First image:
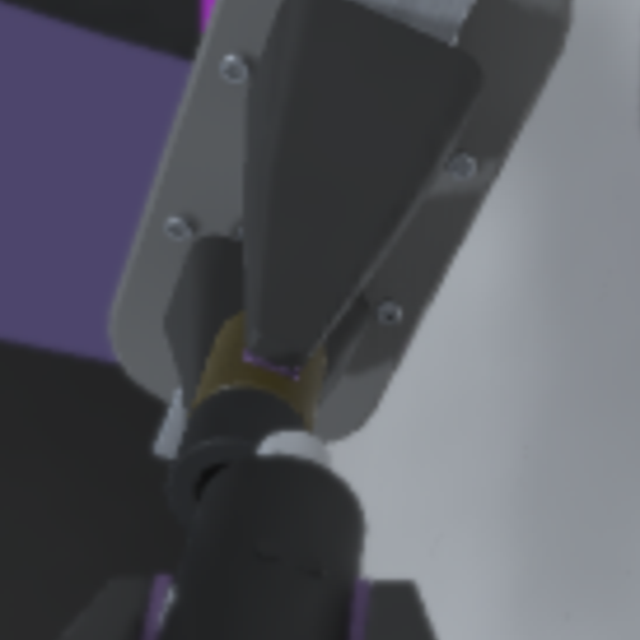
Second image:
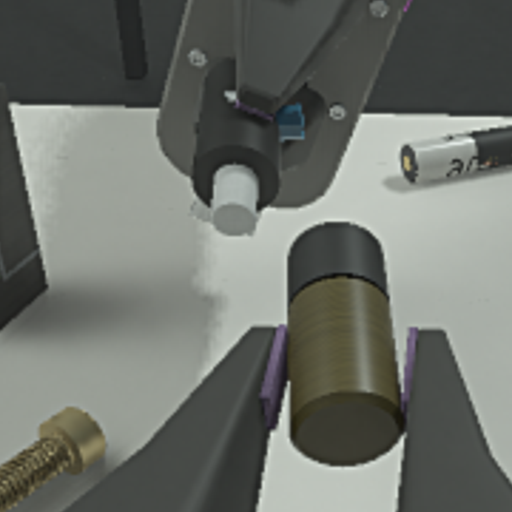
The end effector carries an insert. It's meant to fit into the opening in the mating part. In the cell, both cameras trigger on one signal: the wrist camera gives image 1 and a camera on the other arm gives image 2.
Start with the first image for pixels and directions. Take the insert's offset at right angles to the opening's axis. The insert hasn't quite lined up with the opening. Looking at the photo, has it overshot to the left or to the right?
It has overshot to the right.

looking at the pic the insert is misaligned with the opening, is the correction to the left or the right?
to the left

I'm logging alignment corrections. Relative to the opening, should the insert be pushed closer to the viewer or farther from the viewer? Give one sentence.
It should be pushed farther from the viewer.
